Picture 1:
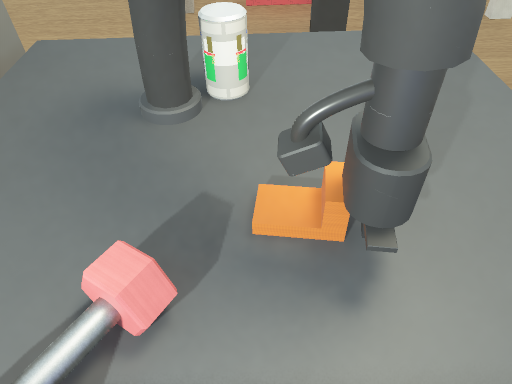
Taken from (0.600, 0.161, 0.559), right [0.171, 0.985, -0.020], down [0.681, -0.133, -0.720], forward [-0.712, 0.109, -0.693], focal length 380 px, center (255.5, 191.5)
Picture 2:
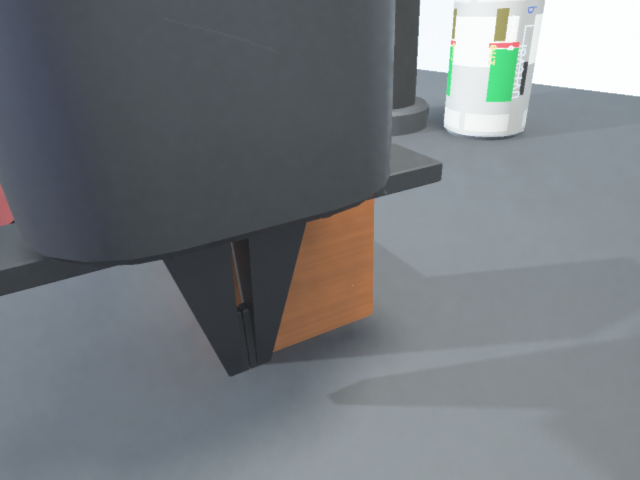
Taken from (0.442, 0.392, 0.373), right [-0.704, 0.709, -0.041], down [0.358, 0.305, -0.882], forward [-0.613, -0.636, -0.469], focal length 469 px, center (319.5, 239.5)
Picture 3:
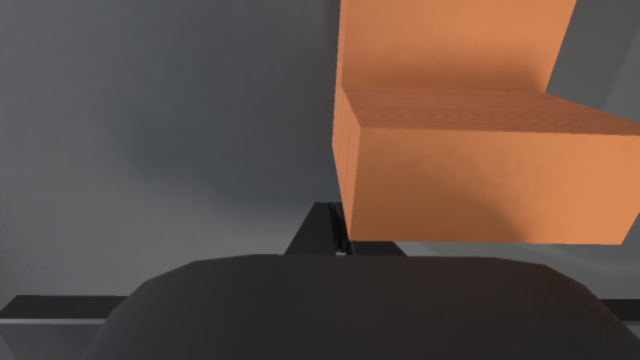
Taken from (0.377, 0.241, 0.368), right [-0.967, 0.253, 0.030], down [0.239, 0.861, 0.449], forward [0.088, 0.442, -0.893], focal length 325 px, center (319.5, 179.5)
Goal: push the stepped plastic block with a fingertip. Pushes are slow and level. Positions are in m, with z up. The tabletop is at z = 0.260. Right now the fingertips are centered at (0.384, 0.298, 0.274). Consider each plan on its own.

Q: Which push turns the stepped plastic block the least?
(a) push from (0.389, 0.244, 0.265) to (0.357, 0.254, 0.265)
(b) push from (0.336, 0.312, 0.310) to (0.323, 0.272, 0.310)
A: (a)
